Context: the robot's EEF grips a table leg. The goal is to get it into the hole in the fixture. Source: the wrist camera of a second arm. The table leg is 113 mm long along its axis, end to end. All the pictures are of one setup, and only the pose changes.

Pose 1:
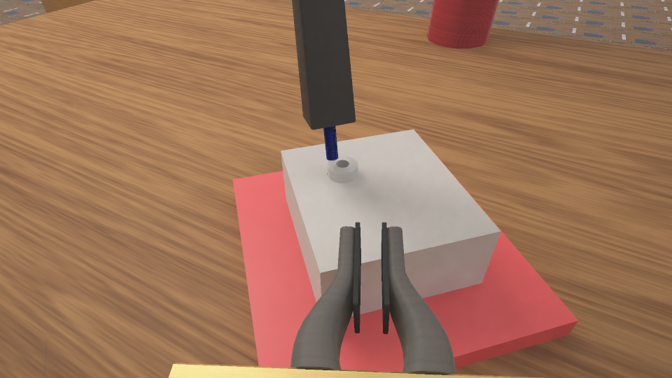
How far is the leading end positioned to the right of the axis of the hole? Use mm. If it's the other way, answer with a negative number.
-5.0
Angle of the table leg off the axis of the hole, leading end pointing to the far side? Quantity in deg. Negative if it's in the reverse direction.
-9
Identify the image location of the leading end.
(332, 158)
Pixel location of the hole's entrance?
(342, 163)

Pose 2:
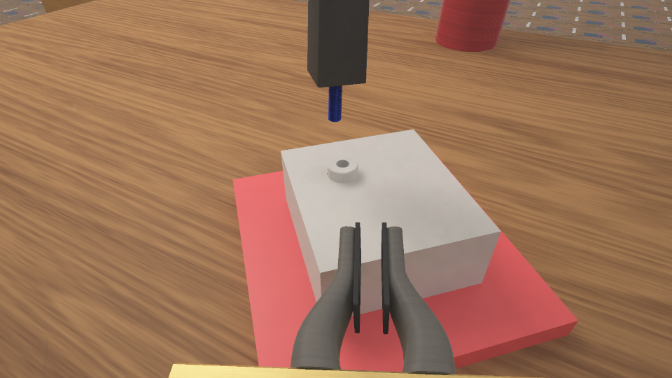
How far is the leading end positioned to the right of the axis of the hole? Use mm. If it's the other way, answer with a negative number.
-3.7
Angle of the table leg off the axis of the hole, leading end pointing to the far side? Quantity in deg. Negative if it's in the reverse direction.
-1
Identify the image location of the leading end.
(334, 119)
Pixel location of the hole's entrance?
(342, 163)

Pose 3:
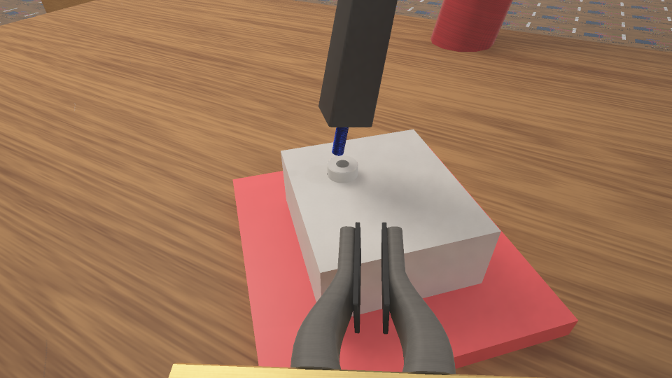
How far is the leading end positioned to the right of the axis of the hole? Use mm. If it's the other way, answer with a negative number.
-2.4
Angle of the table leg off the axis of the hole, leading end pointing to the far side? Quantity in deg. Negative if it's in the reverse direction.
-1
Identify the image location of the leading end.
(337, 152)
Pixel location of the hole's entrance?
(342, 163)

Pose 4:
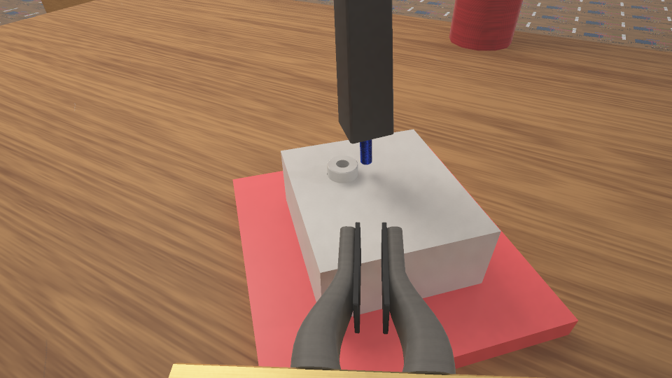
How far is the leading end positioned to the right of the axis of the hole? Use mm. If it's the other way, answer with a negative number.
11.6
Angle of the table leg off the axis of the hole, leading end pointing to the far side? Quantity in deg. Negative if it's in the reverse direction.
3
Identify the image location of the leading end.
(366, 161)
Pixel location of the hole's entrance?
(342, 163)

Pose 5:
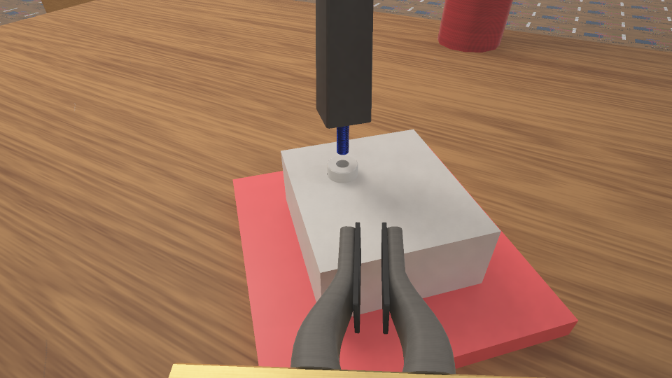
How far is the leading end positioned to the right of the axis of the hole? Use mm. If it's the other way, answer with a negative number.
0.0
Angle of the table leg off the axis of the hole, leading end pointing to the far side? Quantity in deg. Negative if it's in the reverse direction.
0
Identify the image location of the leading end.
(342, 151)
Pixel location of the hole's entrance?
(342, 163)

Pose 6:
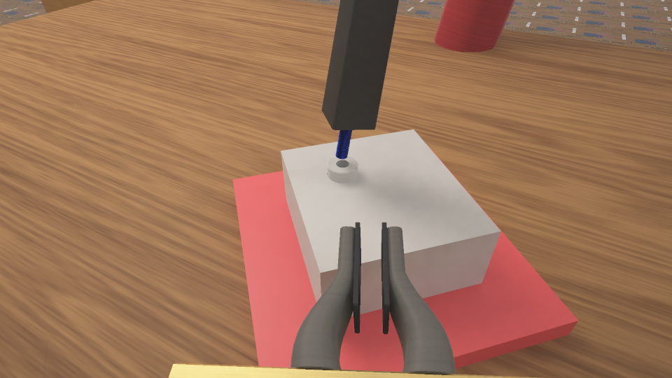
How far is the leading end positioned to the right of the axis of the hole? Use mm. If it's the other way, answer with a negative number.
-0.6
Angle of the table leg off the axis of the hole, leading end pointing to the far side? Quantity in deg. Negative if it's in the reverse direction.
-3
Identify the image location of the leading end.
(341, 156)
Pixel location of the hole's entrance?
(342, 163)

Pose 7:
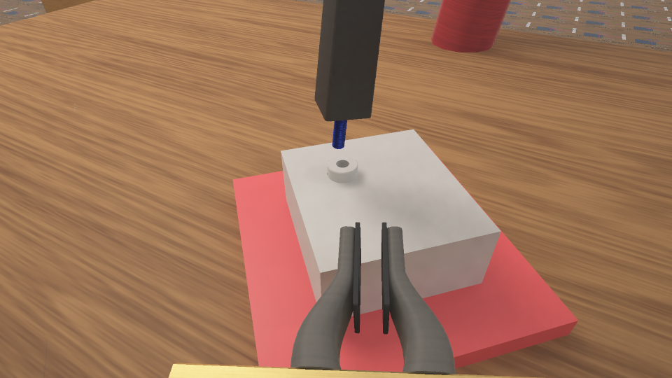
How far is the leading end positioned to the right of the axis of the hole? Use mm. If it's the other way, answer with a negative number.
-2.2
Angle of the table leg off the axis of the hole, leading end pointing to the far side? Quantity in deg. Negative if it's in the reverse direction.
2
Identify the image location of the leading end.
(338, 145)
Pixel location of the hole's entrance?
(342, 163)

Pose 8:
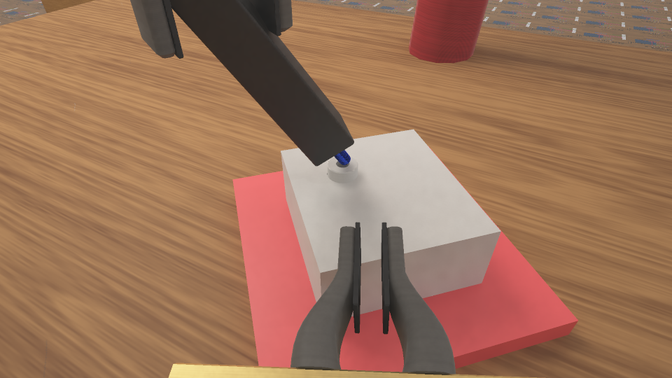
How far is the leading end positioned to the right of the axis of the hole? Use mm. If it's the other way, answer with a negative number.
1.3
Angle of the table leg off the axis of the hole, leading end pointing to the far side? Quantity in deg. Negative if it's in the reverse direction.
25
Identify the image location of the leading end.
(345, 160)
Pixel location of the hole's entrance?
(342, 163)
